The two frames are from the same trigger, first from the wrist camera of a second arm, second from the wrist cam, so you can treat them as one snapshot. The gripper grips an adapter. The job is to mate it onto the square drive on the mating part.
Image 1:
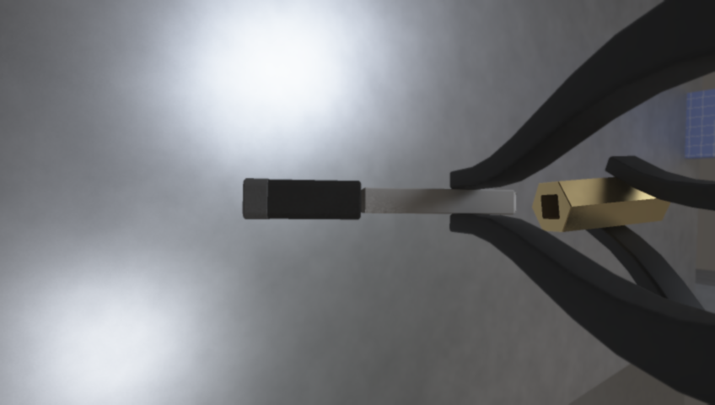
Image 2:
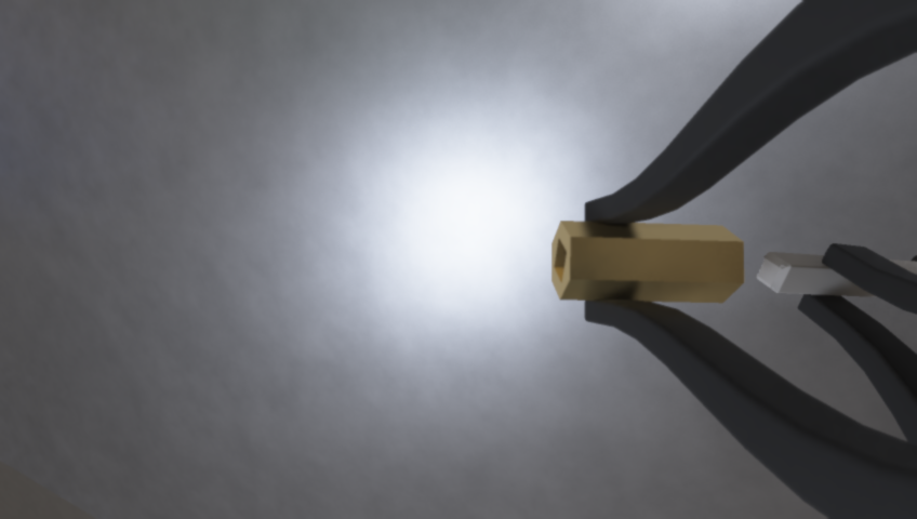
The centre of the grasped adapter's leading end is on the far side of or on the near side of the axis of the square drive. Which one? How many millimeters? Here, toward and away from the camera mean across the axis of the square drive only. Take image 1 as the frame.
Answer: 0.3 mm to the far side
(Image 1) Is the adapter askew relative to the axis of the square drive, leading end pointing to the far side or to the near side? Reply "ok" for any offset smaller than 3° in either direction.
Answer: Near side
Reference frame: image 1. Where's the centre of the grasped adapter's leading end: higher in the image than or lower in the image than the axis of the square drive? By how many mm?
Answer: 1.5 mm lower
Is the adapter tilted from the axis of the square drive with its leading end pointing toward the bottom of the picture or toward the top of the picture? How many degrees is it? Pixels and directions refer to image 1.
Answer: 5° down
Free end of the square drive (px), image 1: (512, 202)
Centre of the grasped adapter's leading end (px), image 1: (549, 206)
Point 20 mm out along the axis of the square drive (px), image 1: (559, 203)
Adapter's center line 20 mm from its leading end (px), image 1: (591, 202)
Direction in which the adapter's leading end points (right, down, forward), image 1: [-0.97, 0.08, -0.23]
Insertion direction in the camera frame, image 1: [-0.99, -0.01, -0.11]
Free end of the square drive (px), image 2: (768, 271)
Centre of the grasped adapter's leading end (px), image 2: (723, 264)
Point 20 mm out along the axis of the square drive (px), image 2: (710, 268)
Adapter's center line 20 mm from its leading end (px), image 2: (657, 262)
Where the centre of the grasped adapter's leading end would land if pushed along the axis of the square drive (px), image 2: (769, 266)
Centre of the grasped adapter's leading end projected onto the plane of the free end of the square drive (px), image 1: (511, 206)
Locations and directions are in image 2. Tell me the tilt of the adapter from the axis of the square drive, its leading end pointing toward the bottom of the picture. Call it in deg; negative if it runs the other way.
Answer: -2
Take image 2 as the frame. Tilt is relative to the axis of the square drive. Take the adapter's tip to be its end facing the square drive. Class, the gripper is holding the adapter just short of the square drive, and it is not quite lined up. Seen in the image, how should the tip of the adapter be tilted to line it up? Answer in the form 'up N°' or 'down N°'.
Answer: down 2°
